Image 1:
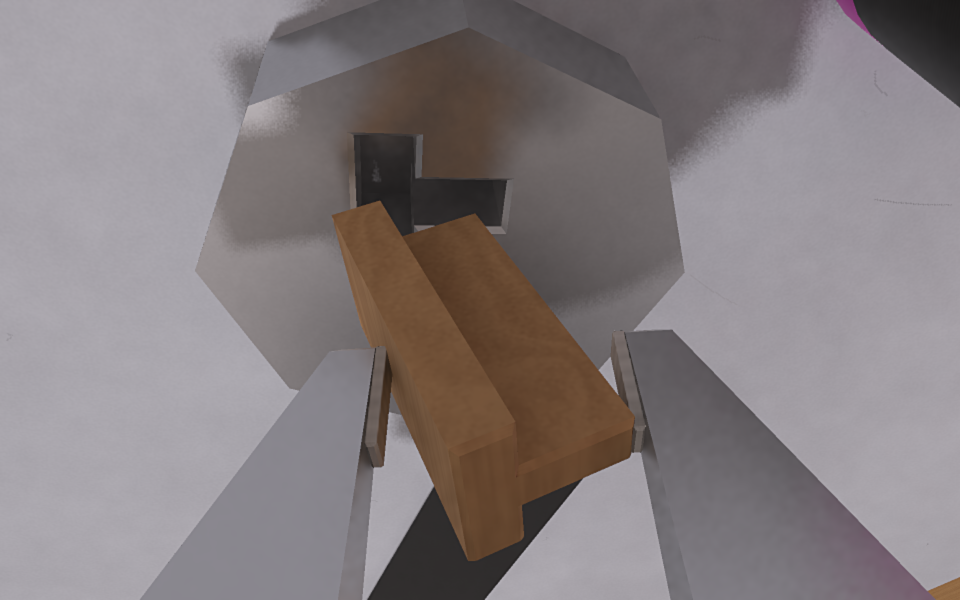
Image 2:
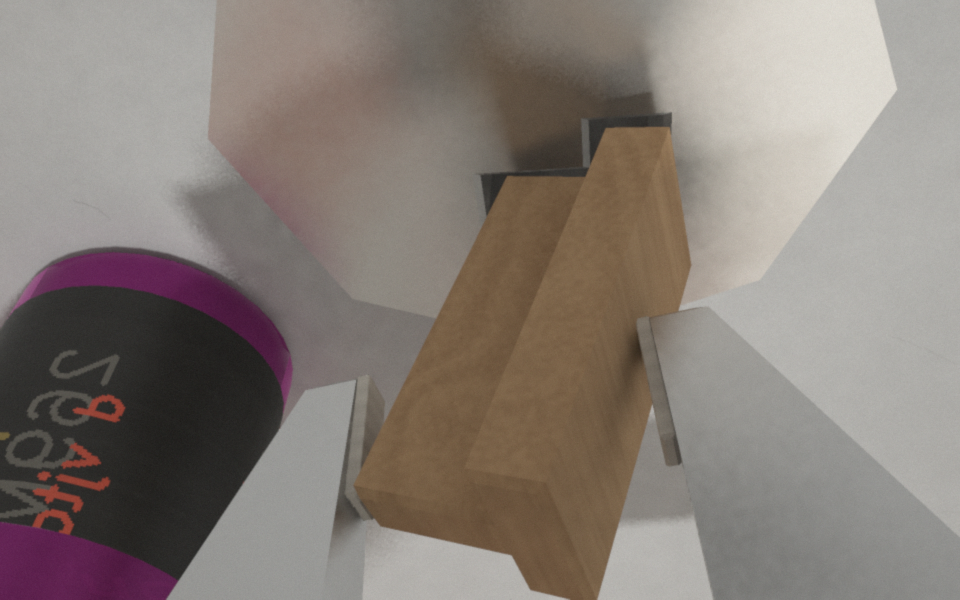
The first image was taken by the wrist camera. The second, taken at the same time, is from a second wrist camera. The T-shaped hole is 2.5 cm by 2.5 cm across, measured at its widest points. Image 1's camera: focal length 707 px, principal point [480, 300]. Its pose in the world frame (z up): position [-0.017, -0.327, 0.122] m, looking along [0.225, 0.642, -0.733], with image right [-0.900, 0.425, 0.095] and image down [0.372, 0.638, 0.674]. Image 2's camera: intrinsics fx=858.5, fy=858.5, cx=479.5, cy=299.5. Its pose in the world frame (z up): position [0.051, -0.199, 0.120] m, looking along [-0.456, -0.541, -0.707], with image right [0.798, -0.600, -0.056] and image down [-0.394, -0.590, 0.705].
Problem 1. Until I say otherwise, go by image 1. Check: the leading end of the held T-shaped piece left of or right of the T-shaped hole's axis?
left

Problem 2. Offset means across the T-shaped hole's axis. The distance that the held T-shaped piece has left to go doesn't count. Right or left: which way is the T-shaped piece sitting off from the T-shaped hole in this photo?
left

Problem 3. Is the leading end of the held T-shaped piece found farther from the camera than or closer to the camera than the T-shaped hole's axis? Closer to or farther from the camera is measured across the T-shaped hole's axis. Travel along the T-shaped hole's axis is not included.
farther

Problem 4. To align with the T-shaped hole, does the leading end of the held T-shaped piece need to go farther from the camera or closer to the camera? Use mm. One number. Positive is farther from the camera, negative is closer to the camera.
-4.8

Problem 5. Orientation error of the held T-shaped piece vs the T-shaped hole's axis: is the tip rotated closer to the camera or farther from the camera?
farther

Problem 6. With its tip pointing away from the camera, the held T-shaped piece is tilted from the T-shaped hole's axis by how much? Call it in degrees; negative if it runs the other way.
3.1

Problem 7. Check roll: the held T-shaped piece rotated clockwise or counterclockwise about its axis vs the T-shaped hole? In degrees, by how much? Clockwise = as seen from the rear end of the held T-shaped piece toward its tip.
counterclockwise, 9.1°

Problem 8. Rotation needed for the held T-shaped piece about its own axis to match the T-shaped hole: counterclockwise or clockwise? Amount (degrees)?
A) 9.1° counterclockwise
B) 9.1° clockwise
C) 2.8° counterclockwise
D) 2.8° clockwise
B
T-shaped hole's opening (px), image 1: [431, 206]
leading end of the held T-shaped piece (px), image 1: [412, 249]
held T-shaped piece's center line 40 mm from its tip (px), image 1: [515, 418]
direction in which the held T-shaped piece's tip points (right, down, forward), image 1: [-0.40, -0.58, 0.71]
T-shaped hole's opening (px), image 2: [571, 200]
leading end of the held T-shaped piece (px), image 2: [595, 194]
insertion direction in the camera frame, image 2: [0.06, -0.70, 0.71]
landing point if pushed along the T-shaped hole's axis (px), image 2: [594, 170]
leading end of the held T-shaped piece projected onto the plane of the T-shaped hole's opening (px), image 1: [411, 229]

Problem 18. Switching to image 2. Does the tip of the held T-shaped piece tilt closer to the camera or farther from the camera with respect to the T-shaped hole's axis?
closer

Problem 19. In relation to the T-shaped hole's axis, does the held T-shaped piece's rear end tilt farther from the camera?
yes
